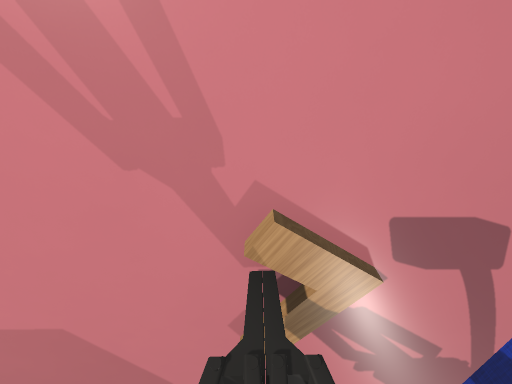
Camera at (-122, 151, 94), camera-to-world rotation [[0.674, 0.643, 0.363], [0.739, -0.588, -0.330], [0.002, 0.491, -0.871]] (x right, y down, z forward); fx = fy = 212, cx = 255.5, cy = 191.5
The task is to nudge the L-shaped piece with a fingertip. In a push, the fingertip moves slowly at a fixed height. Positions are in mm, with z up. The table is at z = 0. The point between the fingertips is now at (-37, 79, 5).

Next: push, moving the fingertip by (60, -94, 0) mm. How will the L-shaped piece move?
It slides along with almost no turn.

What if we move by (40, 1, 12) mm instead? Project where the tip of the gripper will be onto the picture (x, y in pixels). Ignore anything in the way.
(304, 322)
